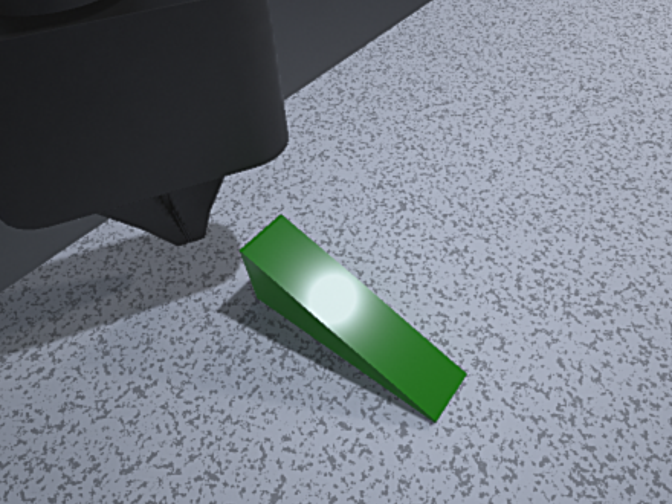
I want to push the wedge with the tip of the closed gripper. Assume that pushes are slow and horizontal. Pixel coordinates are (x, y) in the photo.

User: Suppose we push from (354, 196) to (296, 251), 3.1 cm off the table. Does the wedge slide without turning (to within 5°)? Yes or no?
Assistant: No
